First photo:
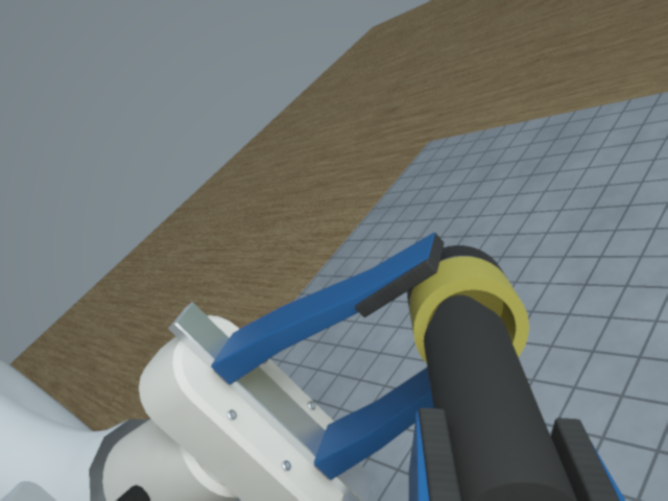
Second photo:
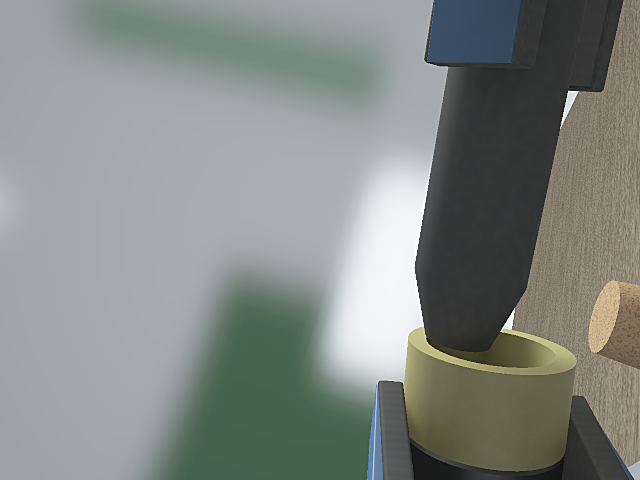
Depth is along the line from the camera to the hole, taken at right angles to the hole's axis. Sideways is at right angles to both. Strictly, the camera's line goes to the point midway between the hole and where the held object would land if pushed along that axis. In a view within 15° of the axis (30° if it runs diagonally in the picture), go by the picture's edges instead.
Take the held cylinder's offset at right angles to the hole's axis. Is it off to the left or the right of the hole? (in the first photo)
left
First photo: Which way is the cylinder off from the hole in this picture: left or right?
left
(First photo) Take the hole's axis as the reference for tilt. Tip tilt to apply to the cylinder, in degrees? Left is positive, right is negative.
+2°
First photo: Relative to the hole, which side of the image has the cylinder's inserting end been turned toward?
Right
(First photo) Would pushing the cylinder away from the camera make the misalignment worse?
No
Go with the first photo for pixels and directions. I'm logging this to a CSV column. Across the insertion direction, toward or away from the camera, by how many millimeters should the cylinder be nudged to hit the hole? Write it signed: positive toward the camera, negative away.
-7.2
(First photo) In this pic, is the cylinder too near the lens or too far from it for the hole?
Too near
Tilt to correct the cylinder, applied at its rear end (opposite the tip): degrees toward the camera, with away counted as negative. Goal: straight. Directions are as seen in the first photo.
5°
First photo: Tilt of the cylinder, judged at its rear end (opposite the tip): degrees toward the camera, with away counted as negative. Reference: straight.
-5°
